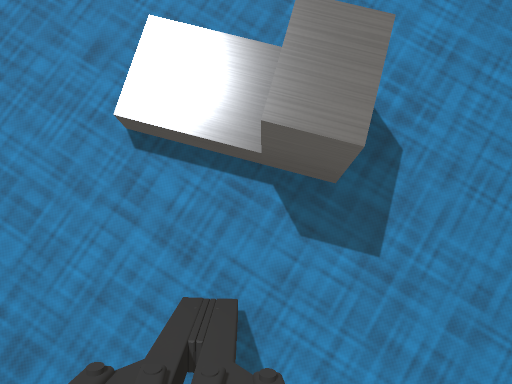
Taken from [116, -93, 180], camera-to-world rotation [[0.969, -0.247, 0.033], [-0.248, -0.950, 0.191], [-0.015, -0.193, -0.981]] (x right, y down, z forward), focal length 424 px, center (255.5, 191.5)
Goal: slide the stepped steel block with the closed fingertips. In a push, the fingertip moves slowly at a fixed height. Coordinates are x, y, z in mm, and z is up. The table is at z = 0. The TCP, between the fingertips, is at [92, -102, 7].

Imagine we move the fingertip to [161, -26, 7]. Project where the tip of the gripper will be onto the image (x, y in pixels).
[324, 96]

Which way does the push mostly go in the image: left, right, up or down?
up

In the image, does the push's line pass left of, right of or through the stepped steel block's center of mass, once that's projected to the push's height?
Right of it

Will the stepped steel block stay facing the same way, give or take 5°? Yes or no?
No

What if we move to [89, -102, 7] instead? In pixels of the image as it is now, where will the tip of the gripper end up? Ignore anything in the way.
[202, 313]

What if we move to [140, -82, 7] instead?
[313, 233]

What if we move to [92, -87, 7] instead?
[201, 274]
